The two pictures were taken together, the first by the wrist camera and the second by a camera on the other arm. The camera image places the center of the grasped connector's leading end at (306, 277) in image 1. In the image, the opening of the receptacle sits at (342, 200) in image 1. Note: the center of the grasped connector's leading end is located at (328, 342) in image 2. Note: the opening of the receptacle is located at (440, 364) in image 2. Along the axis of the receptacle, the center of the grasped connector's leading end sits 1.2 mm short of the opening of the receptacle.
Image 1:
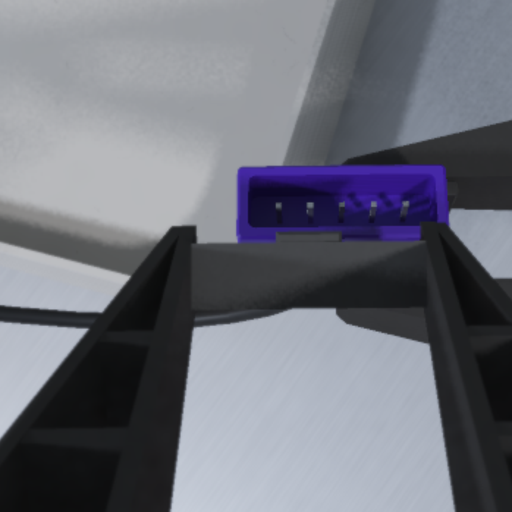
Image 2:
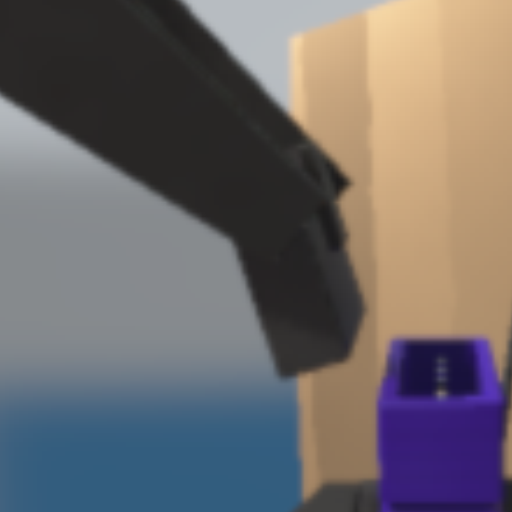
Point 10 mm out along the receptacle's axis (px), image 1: (344, 170)
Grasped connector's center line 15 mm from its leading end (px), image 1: (308, 275)
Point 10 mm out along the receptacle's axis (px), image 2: (439, 256)
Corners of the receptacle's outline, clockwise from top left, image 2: (404, 339), (475, 339), (486, 396), (395, 397)
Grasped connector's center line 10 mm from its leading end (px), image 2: (295, 244)
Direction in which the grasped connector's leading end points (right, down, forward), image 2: [0.30, 0.95, 0.12]
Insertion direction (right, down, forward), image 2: [0.01, 0.99, 0.11]
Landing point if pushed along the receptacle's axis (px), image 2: (328, 354)
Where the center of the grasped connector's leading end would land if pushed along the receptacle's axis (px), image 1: (306, 280)
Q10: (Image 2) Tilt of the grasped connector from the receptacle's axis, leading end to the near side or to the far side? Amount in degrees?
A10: 0 degrees
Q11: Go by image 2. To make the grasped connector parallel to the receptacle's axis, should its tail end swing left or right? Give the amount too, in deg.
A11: Right, 17 degrees
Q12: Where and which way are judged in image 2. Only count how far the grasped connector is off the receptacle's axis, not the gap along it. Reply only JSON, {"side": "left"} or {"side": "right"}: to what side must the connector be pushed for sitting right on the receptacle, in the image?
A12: {"side": "right"}
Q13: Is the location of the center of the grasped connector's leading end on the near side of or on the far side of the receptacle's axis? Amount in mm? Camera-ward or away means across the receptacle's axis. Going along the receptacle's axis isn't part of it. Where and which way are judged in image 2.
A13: Far side, 5.3 mm
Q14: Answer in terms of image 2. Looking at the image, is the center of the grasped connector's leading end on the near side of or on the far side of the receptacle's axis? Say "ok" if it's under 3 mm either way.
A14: Far side
